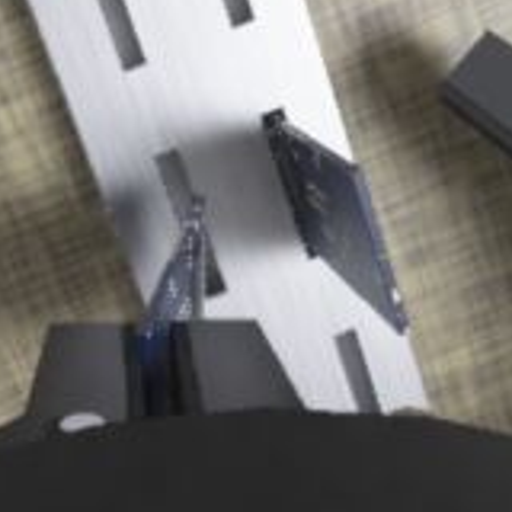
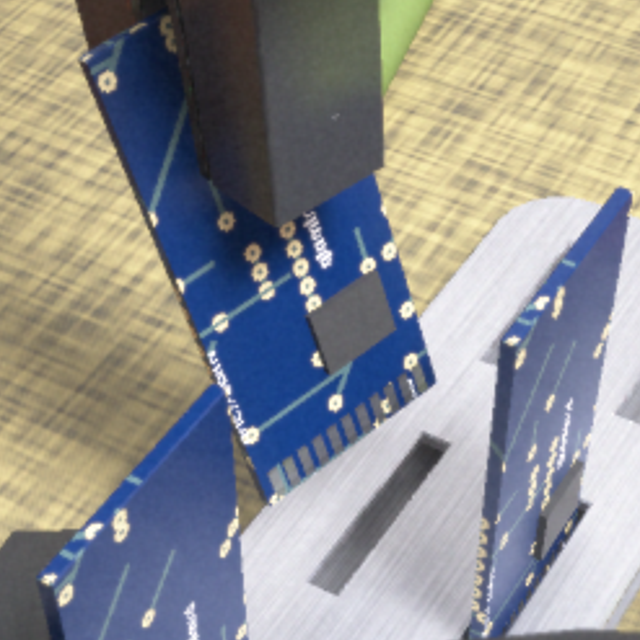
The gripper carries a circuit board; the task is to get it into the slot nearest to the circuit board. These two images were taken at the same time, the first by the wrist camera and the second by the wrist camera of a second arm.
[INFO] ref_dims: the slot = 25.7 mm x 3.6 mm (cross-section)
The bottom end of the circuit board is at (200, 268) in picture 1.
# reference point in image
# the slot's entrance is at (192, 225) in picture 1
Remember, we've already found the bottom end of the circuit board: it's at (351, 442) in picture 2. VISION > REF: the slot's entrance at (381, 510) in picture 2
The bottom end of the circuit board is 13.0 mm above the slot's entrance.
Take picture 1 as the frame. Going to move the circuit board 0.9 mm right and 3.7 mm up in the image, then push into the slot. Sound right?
Not yet. Swing the circuit board's back end 17° right and 7° up in the image, pivoting on its tip. Turn it 19° counterclockwise, as seen from its back end. Then make that move, and push it straight in.
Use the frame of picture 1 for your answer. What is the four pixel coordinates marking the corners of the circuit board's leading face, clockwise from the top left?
(195, 195), (205, 195), (204, 338), (194, 338)
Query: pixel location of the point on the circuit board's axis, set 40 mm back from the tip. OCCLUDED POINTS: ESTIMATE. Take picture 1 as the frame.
(158, 383)
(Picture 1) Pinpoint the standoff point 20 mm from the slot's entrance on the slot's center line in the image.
(215, 257)
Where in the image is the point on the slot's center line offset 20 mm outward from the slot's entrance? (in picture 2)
(385, 385)
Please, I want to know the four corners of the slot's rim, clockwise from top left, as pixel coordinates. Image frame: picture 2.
(422, 432), (449, 444), (337, 594), (308, 580)
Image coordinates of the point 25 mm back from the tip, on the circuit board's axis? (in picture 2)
(281, 244)
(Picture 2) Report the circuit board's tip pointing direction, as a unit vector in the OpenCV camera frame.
[0.28, 0.72, 0.64]
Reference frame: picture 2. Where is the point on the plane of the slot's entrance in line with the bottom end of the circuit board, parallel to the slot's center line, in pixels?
(351, 520)
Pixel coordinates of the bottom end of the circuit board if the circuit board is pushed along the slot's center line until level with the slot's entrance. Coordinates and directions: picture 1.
(185, 247)
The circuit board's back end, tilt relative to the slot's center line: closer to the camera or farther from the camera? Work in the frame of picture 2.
farther
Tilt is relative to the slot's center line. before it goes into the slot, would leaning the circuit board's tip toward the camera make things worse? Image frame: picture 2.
yes
